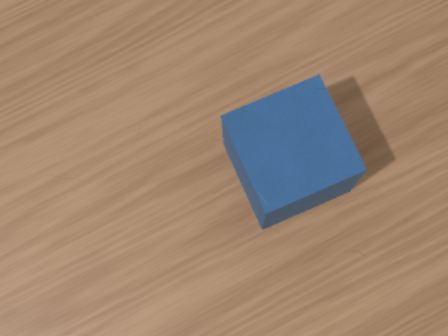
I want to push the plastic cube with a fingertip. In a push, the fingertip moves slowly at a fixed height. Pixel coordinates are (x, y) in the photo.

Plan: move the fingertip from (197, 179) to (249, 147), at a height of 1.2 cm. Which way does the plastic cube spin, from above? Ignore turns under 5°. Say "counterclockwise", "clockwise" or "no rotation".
clockwise
